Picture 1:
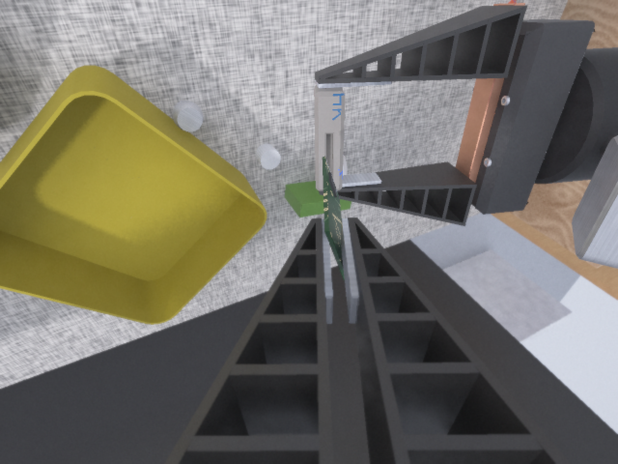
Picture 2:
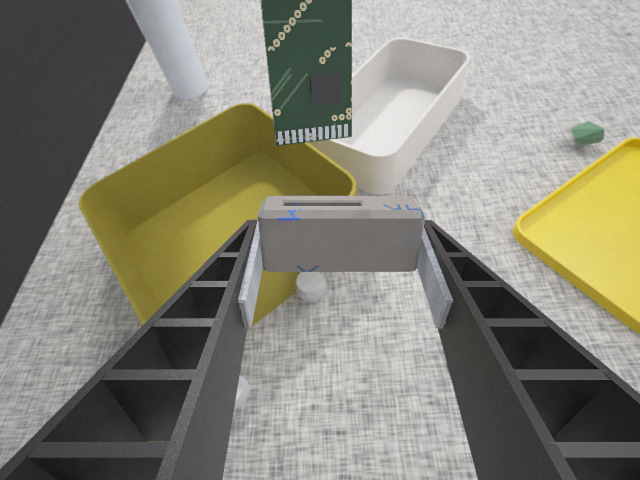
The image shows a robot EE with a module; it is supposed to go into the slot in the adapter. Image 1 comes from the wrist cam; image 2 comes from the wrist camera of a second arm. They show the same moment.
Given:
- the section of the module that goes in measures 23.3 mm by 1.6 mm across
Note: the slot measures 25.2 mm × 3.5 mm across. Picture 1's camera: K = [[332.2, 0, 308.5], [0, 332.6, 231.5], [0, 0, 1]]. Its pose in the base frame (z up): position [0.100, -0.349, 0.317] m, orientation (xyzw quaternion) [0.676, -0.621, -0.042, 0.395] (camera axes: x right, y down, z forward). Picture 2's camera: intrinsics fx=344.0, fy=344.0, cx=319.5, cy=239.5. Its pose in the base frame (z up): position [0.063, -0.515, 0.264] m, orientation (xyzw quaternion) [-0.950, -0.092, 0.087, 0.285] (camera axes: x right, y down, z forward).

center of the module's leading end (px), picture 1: (331, 177)
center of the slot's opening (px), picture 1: (329, 157)
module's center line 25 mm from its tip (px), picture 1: (333, 205)
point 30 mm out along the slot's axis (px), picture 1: (332, 182)
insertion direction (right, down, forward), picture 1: [0.01, -0.56, 0.83]
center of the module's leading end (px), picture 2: (314, 141)
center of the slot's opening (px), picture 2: (322, 203)
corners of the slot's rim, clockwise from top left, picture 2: (284, 200), (360, 200), (361, 205), (283, 205)
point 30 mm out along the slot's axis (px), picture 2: (322, 105)
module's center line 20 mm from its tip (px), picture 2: (310, 65)
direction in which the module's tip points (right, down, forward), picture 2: [0.05, 0.87, 0.48]
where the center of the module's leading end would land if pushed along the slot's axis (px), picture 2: (315, 202)
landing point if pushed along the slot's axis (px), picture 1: (329, 161)

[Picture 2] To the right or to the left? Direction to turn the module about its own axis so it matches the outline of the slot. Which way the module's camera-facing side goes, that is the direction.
left

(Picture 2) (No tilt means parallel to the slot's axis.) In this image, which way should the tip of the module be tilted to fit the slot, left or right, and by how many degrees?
Left, 3 degrees

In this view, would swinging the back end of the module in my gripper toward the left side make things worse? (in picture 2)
Yes

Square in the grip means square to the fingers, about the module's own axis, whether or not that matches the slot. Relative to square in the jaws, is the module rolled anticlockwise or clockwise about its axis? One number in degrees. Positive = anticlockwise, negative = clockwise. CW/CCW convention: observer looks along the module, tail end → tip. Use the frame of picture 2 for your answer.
18

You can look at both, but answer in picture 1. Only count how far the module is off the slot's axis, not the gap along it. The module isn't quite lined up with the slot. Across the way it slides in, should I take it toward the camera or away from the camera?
toward

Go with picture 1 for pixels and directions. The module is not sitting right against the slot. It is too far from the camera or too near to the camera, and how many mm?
Too far from the camera, by 2.3 mm.

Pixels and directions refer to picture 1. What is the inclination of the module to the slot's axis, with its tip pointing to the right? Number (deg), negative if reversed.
1
